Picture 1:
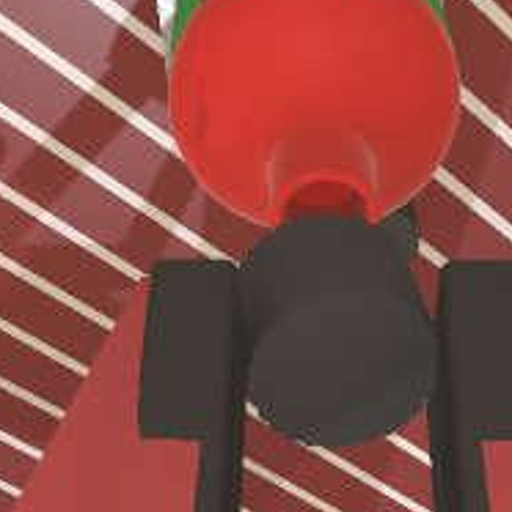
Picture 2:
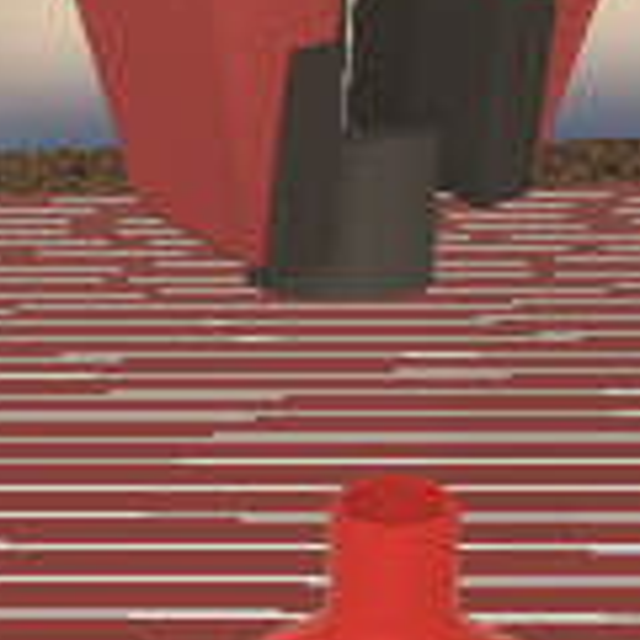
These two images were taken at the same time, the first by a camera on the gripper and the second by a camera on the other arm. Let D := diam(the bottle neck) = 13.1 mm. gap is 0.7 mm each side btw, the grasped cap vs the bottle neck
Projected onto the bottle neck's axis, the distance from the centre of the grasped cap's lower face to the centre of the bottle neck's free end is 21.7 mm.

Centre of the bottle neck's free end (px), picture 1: [325, 219]
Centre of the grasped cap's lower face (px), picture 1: [322, 291]
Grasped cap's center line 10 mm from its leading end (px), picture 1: [338, 349]
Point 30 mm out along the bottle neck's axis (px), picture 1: [341, 392]
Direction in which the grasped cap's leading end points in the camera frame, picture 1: [-0.16, -0.62, 0.77]
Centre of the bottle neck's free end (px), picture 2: [394, 502]
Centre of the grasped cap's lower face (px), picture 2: [339, 282]
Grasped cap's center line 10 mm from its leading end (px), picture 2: [340, 176]
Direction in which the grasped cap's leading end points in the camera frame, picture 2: [0.01, 0.95, 0.31]
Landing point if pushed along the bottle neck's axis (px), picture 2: [340, 486]
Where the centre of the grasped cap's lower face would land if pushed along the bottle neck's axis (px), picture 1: [313, 173]
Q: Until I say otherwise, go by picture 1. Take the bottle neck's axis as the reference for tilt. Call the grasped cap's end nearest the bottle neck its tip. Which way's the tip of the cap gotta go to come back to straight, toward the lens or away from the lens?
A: Toward
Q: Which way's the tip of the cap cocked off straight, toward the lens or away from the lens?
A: Away
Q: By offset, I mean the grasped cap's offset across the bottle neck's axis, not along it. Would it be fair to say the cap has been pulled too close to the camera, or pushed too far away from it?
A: pulled
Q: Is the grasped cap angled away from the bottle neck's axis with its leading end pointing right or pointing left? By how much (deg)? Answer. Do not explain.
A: Left, 6°
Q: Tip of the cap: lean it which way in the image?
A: Right
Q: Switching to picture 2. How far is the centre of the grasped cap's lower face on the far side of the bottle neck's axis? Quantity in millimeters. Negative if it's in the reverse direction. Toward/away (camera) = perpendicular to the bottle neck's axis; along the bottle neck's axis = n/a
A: +4
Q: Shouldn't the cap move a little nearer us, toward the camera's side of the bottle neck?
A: Yes
